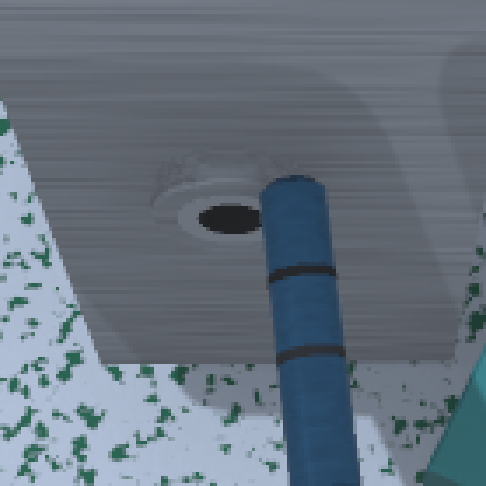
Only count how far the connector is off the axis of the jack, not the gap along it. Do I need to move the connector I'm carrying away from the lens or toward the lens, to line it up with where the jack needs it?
I need to move it away from the lens.
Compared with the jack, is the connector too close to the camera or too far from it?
Too close
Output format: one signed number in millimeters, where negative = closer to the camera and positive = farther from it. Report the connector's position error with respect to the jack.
-8.7
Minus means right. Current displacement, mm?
-5.6 mm
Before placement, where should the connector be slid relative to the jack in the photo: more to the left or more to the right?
It should be slid more to the left.
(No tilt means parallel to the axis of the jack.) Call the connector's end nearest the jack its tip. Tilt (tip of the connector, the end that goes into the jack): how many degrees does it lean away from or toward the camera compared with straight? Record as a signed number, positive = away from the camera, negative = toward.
-7°
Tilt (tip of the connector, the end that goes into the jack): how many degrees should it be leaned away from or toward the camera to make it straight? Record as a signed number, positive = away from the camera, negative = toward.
7°
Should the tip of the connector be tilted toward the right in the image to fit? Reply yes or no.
yes
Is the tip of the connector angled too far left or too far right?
Too far left
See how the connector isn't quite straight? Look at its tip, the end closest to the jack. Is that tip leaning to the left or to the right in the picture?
Left
